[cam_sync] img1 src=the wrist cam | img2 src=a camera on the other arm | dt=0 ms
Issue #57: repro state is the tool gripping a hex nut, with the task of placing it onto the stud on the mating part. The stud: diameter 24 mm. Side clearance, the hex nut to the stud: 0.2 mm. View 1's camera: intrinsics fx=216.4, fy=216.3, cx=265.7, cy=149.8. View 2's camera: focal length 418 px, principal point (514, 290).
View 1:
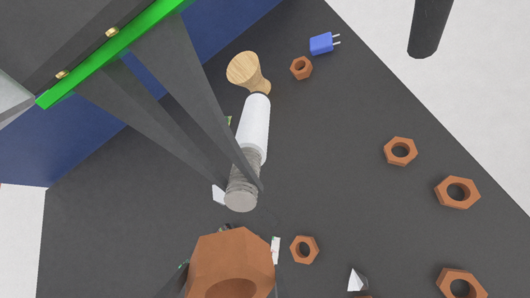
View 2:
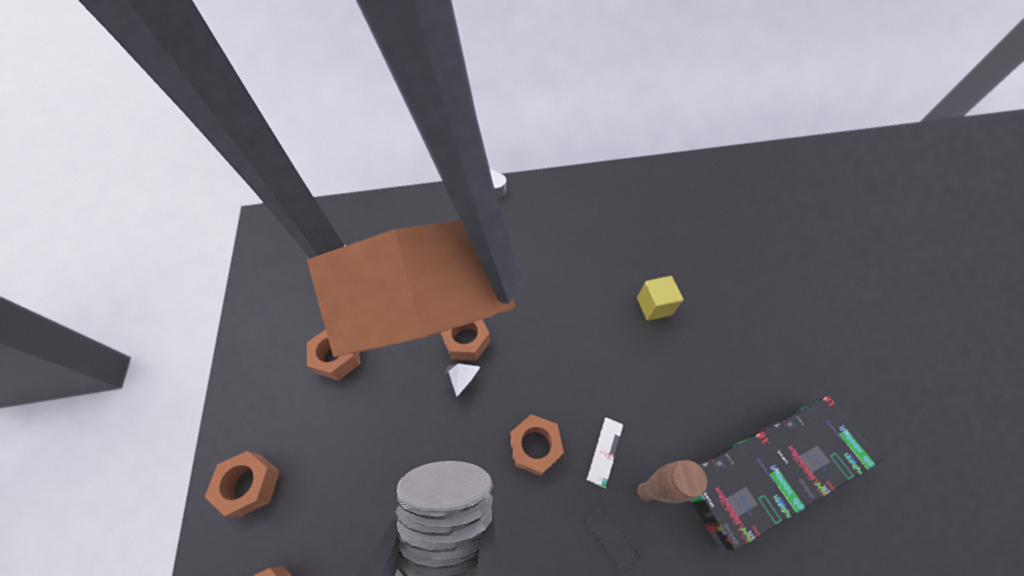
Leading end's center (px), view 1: (229, 253)
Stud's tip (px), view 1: (240, 202)
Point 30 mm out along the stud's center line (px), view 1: (232, 243)
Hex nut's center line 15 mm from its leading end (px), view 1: (230, 281)
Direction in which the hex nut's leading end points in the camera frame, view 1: [-0.18, -0.51, 0.84]
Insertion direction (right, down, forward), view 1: [0.05, -0.62, 0.78]
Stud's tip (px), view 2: (445, 480)
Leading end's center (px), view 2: (430, 327)
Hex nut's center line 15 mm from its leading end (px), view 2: (414, 265)
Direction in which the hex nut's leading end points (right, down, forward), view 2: [0.25, 0.97, 0.03]
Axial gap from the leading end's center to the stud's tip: 38.5 mm
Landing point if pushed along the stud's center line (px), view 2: (429, 489)
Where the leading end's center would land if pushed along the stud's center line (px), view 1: (240, 197)
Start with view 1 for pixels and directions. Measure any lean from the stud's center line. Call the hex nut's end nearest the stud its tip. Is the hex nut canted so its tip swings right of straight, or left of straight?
Left
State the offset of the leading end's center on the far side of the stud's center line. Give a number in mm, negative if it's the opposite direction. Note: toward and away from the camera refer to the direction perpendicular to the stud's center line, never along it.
-5.5
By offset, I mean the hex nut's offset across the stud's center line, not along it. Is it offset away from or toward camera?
Toward
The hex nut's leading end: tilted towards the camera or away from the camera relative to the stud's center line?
Away
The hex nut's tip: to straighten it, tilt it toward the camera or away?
Toward, by 10°.
